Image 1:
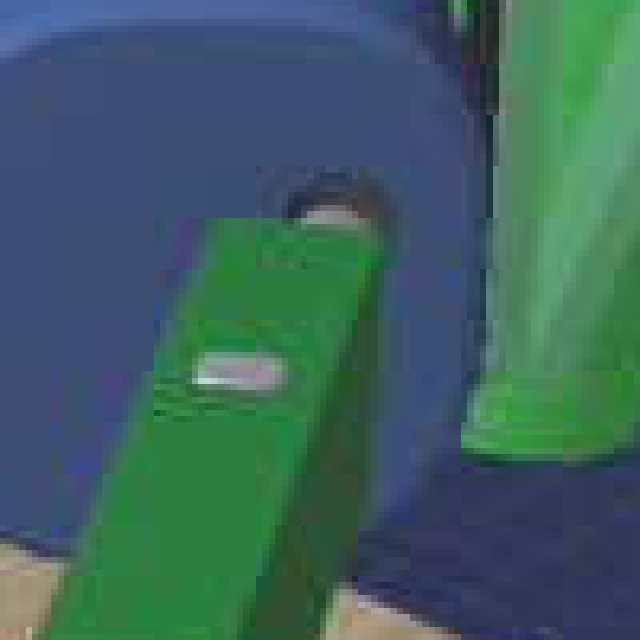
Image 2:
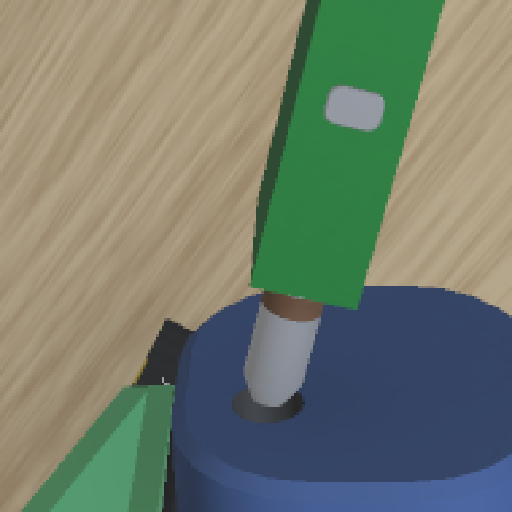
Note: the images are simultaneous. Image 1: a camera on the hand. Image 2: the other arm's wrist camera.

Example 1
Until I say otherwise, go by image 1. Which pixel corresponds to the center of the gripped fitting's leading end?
(339, 234)
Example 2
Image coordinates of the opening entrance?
(339, 227)
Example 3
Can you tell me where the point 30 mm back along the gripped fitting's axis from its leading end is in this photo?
(192, 621)
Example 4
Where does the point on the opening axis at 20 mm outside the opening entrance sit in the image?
(382, 473)
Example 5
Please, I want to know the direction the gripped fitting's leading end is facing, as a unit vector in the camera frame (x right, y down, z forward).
[0.24, -0.61, 0.76]
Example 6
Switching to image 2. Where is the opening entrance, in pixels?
(267, 403)
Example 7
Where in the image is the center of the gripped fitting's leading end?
(267, 396)
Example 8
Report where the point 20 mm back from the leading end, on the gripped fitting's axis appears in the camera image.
(344, 103)
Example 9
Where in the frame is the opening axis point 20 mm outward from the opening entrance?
(258, 103)
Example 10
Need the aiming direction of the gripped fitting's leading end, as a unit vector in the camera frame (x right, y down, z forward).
[-0.24, 0.80, 0.54]
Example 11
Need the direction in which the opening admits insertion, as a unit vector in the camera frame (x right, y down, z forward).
[0.00, 0.82, 0.57]
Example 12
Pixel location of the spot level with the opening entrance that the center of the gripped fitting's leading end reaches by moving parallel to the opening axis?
(267, 402)
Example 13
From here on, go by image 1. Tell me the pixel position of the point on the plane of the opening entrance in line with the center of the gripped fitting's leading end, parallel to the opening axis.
(339, 229)
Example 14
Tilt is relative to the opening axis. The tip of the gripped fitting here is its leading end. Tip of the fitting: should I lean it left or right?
Left.
